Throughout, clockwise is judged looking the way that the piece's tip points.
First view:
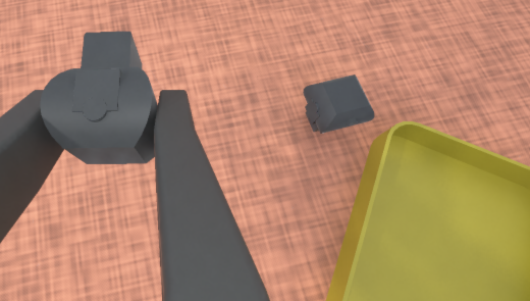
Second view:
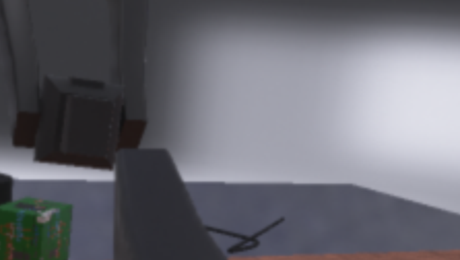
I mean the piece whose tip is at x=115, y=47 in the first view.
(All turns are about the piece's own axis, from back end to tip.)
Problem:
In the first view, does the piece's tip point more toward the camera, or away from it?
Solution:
away

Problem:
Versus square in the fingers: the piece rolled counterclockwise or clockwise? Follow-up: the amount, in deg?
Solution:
counterclockwise, 3.4°
